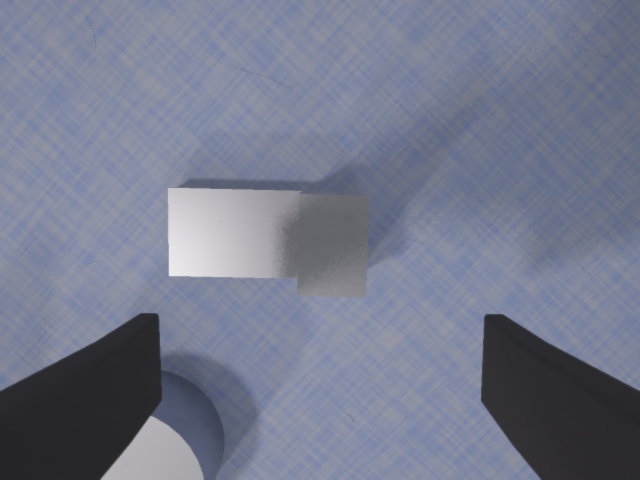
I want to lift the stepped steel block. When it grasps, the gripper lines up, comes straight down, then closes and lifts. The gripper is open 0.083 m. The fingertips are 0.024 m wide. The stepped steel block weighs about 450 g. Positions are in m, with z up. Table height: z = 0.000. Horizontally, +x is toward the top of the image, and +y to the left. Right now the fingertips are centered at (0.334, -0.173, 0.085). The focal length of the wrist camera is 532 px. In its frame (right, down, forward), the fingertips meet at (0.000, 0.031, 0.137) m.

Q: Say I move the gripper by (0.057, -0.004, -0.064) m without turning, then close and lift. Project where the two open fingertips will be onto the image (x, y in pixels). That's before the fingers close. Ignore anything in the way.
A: (219, 145) and (447, 146)

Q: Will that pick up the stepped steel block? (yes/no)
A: no

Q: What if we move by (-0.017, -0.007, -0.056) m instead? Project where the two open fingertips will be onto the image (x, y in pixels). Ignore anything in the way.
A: (227, 351) and (453, 352)
